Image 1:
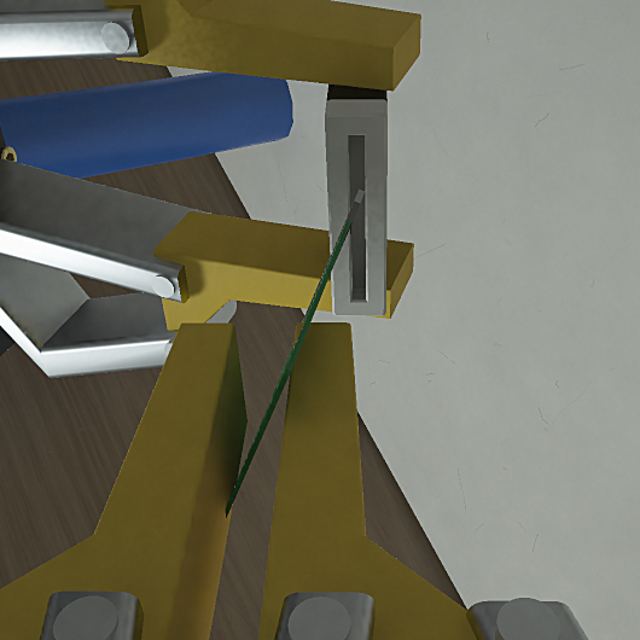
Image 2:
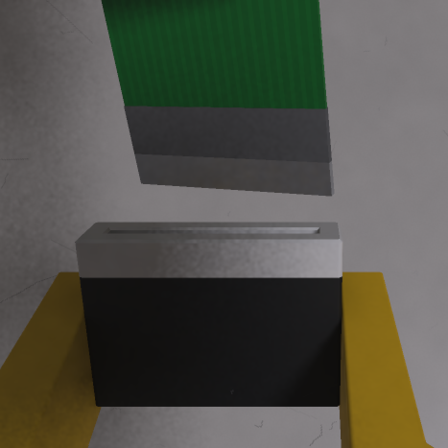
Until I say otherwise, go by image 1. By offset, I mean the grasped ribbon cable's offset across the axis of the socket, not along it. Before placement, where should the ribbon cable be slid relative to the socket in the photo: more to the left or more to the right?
It should be slid more to the right.
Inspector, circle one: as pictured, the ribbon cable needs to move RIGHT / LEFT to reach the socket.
Right
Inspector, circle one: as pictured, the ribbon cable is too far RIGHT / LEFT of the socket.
Left
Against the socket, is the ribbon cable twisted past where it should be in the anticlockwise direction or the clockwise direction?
clockwise
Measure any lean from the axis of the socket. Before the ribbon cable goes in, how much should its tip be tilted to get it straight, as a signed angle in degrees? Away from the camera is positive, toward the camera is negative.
-5°
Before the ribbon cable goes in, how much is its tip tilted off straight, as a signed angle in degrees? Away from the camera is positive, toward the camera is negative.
+5°
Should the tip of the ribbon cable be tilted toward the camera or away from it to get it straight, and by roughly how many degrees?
Toward the camera, 5°
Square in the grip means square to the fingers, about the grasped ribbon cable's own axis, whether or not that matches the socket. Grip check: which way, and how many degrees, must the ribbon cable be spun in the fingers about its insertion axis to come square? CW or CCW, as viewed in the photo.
CCW 22°
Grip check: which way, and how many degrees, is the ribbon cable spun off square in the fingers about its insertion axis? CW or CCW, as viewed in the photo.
CW 22°
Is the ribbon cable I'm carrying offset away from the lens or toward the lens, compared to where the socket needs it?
It's offset away from the lens.
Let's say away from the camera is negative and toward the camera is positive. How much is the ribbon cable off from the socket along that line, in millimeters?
-3.6 mm
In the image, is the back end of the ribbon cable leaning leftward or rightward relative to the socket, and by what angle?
Leftward, 9°
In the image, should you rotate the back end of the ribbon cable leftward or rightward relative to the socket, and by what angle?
Rightward, 9°
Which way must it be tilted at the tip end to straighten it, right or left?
left
